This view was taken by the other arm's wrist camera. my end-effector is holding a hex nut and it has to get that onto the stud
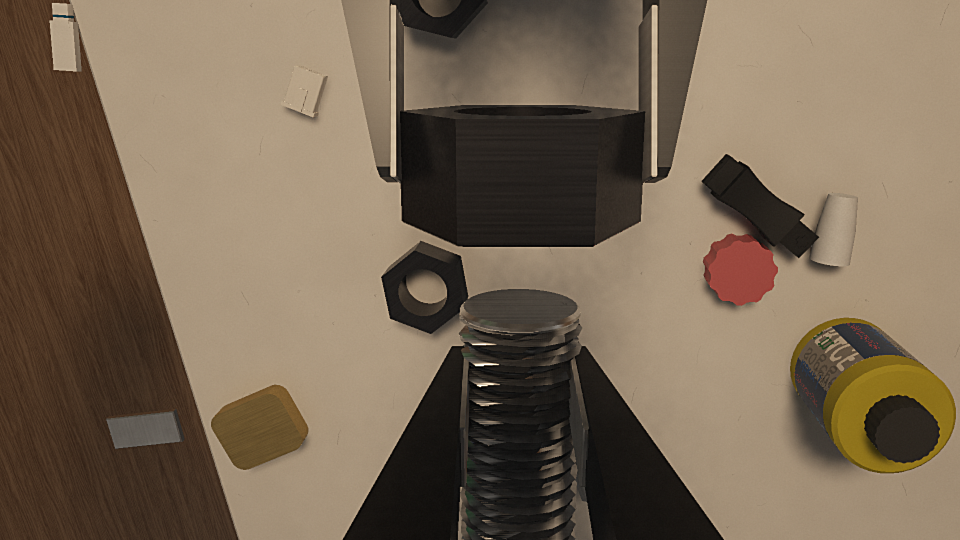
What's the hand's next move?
It's lined up and straight, so slide it straight on.
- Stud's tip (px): [520, 305]
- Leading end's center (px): [521, 222]
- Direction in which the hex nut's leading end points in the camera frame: [0.00, 0.97, 0.26]
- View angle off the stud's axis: 72°
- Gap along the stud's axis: 16.1 mm
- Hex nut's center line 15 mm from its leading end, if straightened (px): [522, 141]
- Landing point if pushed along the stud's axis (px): [520, 305]
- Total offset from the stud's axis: 0.0 mm
